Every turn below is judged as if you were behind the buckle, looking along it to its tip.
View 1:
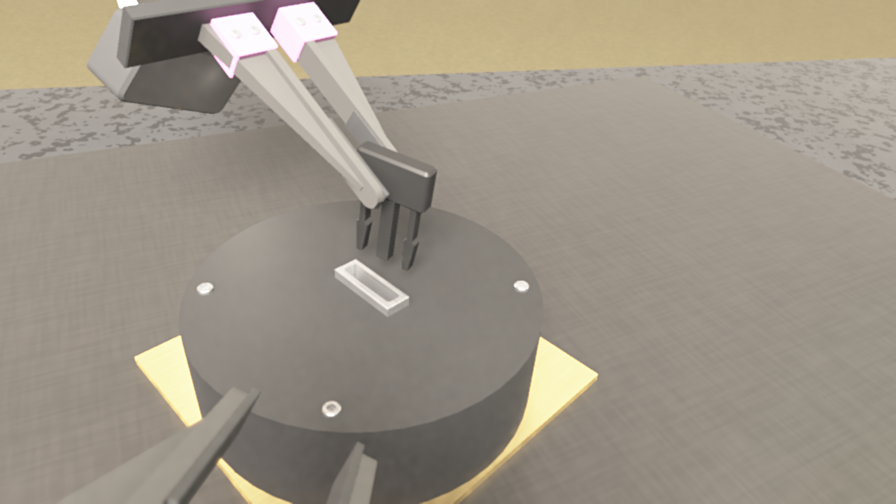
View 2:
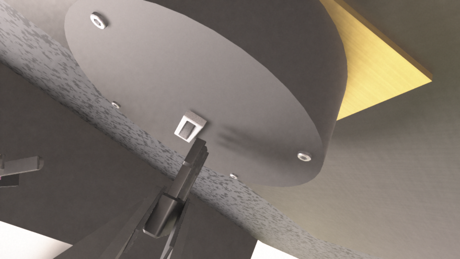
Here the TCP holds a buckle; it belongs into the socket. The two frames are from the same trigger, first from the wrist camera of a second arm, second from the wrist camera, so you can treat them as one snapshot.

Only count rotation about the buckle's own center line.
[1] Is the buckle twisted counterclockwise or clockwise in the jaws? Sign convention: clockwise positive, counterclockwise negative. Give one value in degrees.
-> -13
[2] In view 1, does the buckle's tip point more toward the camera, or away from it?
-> away
